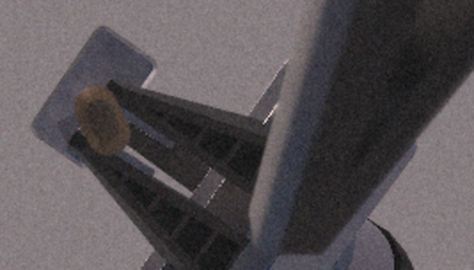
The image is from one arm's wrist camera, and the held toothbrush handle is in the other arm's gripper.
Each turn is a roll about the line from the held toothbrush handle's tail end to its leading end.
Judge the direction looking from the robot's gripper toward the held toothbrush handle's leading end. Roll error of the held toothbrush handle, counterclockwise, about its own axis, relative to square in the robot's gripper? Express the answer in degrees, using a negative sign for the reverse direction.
30
